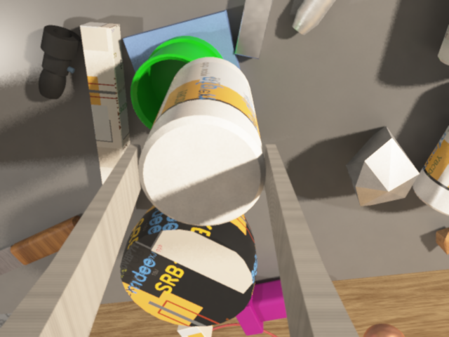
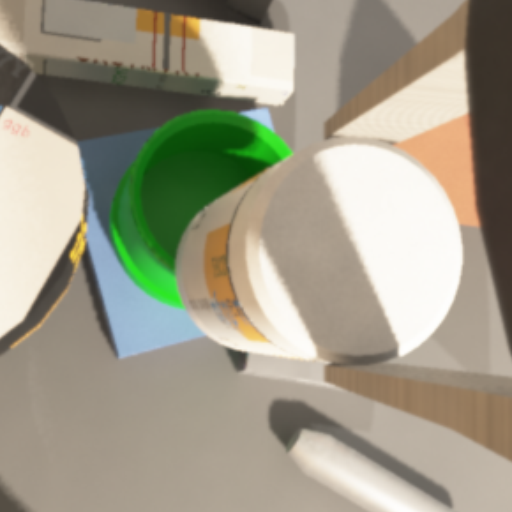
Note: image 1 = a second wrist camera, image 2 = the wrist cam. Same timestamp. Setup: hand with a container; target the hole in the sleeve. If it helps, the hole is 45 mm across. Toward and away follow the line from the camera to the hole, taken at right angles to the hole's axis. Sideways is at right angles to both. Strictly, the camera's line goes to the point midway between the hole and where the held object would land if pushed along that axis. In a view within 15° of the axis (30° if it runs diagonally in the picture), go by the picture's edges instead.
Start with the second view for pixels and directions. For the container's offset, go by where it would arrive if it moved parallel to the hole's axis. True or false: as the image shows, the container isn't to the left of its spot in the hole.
True
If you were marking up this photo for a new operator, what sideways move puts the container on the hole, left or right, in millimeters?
Left, 7.0 mm
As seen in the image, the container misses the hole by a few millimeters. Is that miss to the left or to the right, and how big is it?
To the right, 7.0 mm
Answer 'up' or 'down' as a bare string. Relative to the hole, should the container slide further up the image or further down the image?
up
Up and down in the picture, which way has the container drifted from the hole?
Down
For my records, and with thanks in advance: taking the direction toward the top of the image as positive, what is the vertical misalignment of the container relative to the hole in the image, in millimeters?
-23.0 mm
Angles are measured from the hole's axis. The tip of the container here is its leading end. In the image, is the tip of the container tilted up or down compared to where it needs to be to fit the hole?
up
